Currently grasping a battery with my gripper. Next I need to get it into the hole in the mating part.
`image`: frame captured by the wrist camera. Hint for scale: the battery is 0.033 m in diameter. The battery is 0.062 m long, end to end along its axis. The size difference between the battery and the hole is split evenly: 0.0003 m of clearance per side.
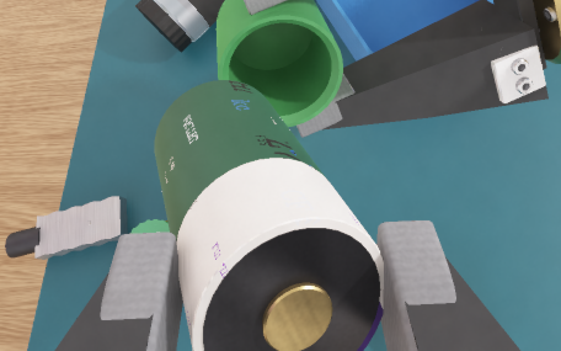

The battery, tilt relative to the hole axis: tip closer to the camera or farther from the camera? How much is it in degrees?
farther, 6°
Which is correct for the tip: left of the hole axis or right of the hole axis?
left
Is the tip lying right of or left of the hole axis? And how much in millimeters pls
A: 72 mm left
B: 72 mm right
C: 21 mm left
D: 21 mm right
C
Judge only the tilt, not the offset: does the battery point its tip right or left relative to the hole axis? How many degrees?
left, 12°
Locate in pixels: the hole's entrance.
(281, 73)
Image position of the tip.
(217, 139)
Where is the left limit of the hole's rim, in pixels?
(229, 82)
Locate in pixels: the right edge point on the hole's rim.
(332, 65)
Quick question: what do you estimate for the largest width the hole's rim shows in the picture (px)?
105 px
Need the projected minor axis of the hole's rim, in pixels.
92 px
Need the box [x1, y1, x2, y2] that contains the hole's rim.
[228, 25, 332, 119]
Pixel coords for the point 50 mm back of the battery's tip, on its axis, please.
(275, 267)
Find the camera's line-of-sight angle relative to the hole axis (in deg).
29°
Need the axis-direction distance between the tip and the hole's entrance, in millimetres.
29 mm
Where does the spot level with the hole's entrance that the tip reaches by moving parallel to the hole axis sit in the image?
(216, 84)
